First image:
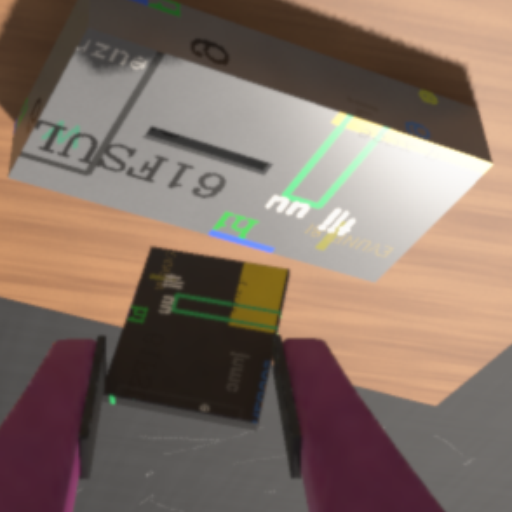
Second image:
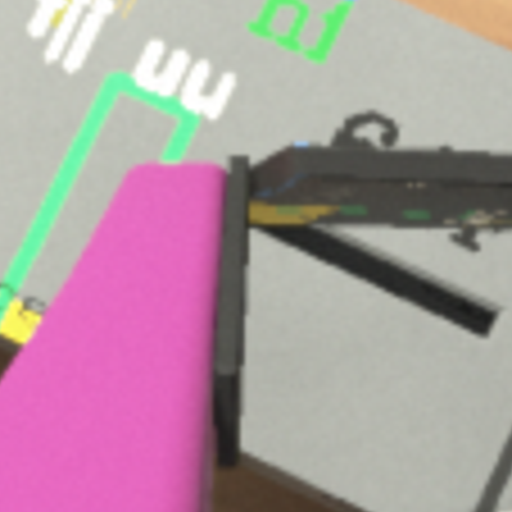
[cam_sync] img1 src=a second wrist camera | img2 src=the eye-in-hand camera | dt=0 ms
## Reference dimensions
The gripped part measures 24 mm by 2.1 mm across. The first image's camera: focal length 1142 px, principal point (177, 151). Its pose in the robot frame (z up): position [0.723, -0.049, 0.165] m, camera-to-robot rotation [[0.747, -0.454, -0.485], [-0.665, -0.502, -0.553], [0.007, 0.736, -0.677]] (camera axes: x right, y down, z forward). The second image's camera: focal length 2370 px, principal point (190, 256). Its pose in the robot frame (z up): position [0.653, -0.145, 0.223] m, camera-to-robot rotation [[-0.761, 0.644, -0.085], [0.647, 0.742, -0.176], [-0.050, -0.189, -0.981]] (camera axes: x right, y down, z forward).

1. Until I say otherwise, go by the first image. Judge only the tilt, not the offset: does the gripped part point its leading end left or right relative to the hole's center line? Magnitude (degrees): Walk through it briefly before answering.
Leading end at (220, 260)
30 mm back along its center line: (180, 401)
If it were straight, that would be at (226, 419)
The difference has a component of 44.6 px left
At about 6.63 px/mm, that's 44.6 / 6.63 = 6.7 mm
Its tail end leans asin(6.7 / 30) = 13° that way, so its leading end points right
Answer: 13° right

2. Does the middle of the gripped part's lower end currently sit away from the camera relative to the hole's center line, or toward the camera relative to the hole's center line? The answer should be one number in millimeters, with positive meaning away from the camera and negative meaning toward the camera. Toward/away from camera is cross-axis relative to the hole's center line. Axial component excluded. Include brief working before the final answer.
Leading end at (220, 260), hole at (208, 150)
Gap along the axis ≈ 26.3 mm
Pushed straight in, it lands at (215, 147)
Its miss has a component of 3.4 px toward the camera
Scale that way ≈ 3.66 px/mm
Offset = 3.4 / 3.66 = 0.9 mm
Answer: -0.9

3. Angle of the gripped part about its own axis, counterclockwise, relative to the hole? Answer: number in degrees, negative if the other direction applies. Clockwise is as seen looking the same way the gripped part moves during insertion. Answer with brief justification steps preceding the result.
Across its leading end, its midline runs from (151, 249) to (290, 272)
Matched to the hole, that would run from (157, 228) to (281, 292)
So it's rolled about 26° counterclockwise
Answer: 26

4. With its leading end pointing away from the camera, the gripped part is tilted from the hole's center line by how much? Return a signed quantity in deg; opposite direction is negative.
7

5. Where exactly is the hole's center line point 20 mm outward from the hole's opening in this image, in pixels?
(211, 235)

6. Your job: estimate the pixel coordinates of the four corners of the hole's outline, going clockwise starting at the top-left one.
(151, 127), (269, 165), (263, 172), (145, 136)

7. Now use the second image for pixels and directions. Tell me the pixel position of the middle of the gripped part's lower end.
(354, 212)

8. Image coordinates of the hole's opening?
(364, 264)

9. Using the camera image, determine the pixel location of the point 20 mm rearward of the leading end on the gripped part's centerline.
(428, 186)

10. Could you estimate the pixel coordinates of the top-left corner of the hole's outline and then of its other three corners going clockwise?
(243, 191), (499, 312), (487, 338), (231, 217)

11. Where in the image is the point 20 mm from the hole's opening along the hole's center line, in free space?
(369, 216)

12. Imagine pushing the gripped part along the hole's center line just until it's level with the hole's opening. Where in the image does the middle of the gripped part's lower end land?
(349, 275)

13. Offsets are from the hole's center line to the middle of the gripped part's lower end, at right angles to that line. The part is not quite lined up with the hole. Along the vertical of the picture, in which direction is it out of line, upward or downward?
Downward

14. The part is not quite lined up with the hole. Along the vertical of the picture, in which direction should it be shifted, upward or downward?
Upward

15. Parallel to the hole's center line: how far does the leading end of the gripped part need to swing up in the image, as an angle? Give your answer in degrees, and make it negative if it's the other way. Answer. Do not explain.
-7

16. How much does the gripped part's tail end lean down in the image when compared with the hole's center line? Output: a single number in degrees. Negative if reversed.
7
